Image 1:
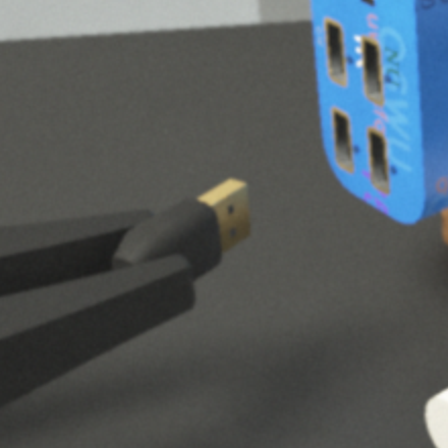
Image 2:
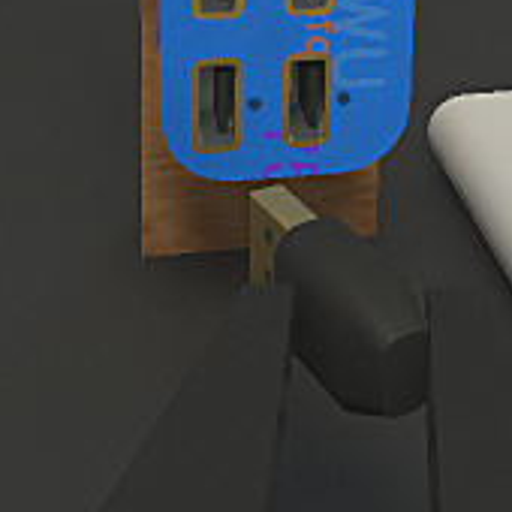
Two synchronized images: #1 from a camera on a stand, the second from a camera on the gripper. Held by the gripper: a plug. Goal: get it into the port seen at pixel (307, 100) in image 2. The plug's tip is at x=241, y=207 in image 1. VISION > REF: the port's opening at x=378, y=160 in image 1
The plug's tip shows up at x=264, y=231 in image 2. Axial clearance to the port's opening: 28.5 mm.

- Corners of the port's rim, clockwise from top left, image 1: x=369, y=129, x=384, y=137, x=387, y=191, x=373, y=183
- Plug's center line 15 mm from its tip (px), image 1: x=192, y=237
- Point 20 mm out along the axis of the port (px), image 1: x=298, y=191
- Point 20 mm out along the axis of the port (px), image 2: x=327, y=164
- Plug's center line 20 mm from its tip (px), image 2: x=342, y=309
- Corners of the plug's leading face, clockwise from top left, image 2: x=248, y=191, x=281, y=183, x=280, y=271, x=248, y=281
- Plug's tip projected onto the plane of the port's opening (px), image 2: x=244, y=130
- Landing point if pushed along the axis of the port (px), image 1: x=354, y=163

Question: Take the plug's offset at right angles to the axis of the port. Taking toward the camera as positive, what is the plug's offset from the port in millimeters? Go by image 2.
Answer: -1.7 mm

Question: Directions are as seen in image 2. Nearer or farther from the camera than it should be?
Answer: farther

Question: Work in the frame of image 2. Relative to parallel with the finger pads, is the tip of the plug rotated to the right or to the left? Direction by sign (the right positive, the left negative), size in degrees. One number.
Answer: -31
